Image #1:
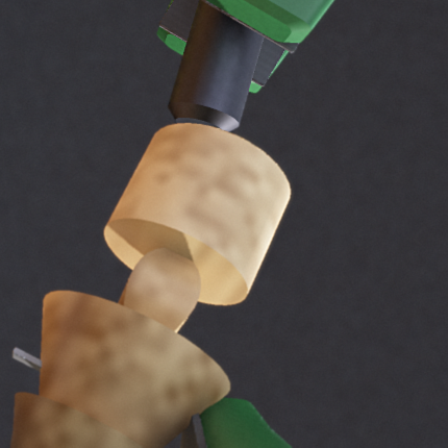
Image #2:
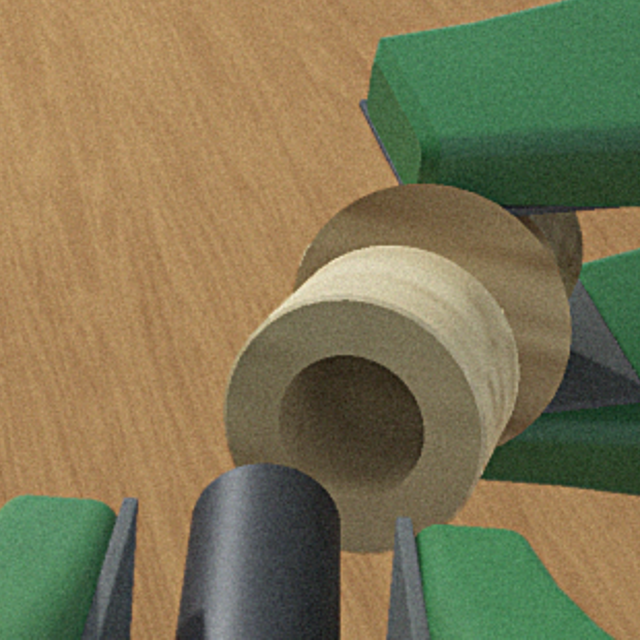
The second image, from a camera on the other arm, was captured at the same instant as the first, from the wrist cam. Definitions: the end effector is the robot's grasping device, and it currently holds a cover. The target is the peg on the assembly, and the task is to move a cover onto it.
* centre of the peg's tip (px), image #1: [199, 126]
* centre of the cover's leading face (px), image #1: [219, 168]
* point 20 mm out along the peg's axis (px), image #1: [157, 273]
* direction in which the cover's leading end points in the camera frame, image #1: [0.45, -0.80, 0.39]
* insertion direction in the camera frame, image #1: [0.29, -0.95, 0.14]
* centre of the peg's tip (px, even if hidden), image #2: [266, 513]
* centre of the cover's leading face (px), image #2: [350, 427]
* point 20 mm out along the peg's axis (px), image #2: [277, 358]
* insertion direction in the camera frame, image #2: [-0.04, 0.39, -0.92]
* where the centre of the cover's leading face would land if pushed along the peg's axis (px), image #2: [351, 476]
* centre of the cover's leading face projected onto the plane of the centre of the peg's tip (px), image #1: [232, 125]
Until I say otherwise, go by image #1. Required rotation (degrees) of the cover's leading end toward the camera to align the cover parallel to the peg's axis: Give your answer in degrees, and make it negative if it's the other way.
17
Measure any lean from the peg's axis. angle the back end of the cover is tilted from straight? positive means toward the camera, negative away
+17°
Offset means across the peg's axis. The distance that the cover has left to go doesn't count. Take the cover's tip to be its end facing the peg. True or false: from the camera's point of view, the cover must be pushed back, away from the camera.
True
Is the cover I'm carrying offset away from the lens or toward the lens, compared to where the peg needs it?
It's offset toward the lens.
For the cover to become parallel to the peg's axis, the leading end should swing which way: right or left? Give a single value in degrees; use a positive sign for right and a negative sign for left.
-9
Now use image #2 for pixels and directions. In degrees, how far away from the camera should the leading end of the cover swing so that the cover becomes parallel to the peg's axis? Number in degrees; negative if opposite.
12
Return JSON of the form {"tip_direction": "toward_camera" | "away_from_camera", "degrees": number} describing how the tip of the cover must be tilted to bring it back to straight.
{"tip_direction": "away_from_camera", "degrees": 12}
